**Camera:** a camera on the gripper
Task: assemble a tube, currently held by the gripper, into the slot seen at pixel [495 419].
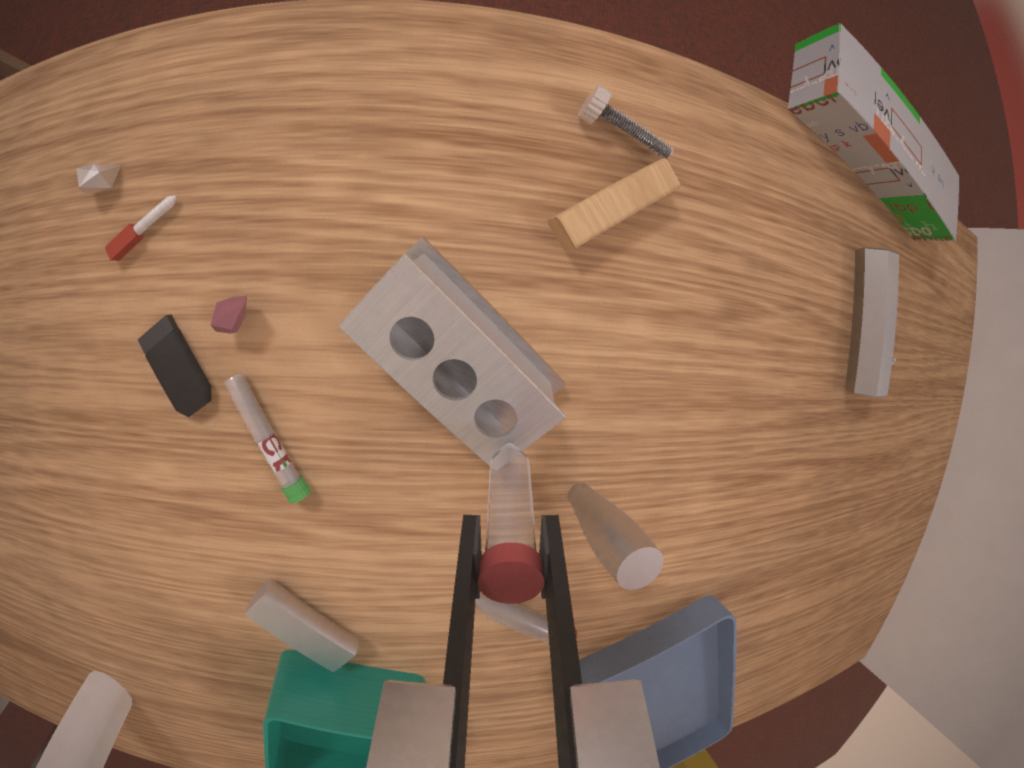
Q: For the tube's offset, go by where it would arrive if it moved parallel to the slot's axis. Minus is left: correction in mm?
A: -5.8 mm

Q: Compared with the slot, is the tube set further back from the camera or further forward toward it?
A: Further back

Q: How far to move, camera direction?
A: 11.4 mm toward the camera.

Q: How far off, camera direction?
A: 11.4 mm too far from the camera.
